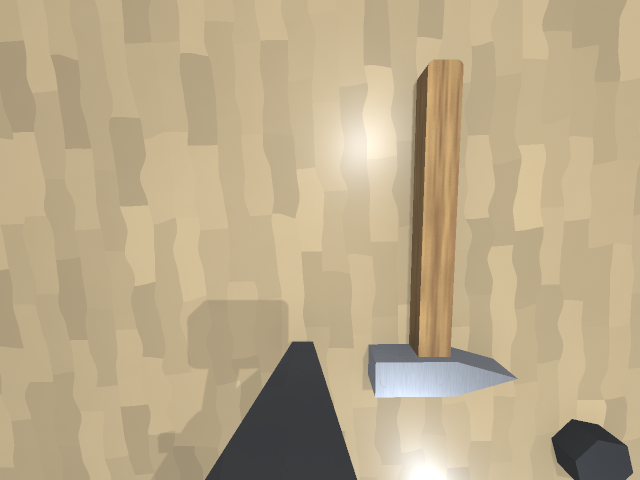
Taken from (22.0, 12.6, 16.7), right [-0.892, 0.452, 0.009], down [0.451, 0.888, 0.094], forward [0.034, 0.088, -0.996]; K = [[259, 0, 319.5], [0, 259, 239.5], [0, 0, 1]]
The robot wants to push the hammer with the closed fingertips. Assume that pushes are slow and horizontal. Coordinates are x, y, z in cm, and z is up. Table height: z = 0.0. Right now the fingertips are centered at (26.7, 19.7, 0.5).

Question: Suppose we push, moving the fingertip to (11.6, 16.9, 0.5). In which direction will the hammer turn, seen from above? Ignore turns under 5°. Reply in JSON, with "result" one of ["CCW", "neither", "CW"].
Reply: {"result": "CW"}
